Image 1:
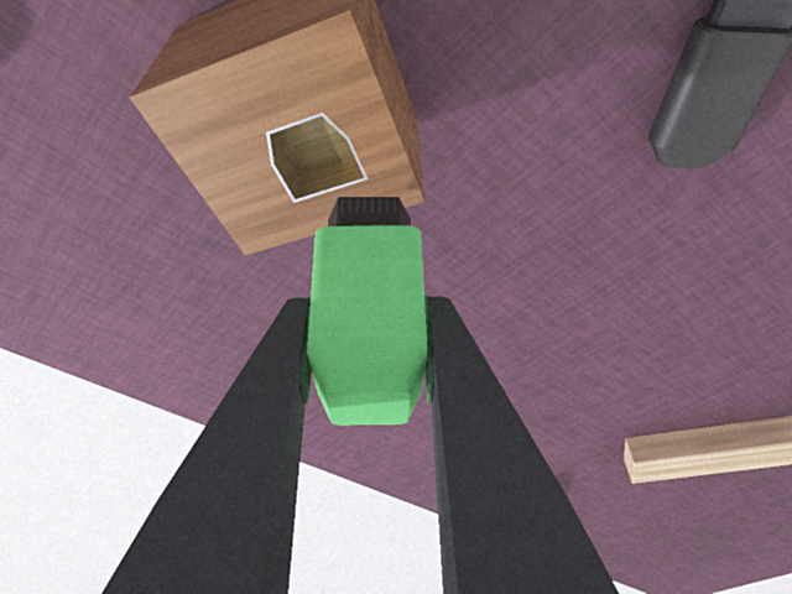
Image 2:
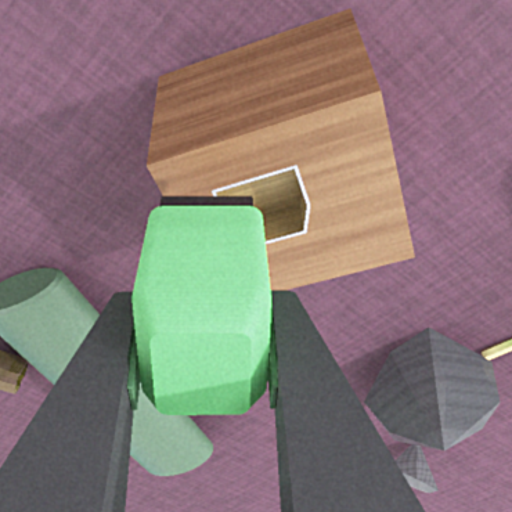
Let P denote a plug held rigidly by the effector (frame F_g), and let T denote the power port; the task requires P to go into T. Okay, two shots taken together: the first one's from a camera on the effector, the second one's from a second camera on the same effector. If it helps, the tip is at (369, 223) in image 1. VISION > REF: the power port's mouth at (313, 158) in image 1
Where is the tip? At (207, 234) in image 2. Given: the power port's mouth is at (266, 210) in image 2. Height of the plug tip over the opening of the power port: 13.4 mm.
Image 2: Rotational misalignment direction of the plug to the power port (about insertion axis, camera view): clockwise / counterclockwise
clockwise

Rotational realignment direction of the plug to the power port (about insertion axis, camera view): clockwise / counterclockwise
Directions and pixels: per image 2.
counterclockwise

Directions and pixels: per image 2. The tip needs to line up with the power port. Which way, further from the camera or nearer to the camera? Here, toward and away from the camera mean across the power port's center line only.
Further

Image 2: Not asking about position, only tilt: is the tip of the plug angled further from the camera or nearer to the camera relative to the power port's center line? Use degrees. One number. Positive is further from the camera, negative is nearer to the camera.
12

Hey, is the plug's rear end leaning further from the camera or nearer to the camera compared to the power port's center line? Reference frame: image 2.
Nearer

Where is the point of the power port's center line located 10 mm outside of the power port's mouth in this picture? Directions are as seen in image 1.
(308, 188)

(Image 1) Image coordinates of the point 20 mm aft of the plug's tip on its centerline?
(369, 315)

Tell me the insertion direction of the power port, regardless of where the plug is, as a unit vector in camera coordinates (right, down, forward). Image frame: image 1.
[-0.01, -0.71, 0.70]

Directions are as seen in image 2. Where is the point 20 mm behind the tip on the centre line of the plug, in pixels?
(205, 300)

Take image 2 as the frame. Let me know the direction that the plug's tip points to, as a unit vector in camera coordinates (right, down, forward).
[-0.01, -0.56, 0.83]

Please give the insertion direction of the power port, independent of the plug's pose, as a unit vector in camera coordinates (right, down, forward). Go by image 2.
[-0.01, -0.71, 0.70]

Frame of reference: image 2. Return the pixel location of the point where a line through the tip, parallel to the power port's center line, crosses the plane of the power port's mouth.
(208, 187)

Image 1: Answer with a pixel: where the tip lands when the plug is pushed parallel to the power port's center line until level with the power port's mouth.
(370, 181)
